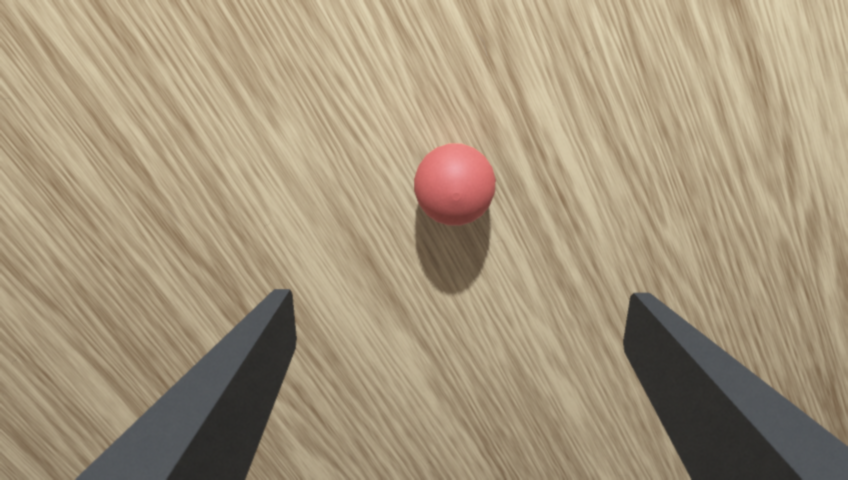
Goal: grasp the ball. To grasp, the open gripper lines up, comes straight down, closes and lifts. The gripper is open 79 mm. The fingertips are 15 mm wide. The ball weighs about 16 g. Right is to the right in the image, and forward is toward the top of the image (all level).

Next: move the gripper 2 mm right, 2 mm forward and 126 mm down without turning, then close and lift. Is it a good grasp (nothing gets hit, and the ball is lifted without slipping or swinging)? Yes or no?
Yes

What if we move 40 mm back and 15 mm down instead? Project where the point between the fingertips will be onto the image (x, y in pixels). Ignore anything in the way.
(454, 414)

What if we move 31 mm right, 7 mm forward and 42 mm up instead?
(668, 412)

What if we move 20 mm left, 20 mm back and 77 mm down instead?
(398, 263)

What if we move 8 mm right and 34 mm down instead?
(482, 261)

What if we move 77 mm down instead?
(450, 214)

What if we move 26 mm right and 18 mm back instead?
(560, 382)

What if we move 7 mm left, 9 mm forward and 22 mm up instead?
(430, 333)
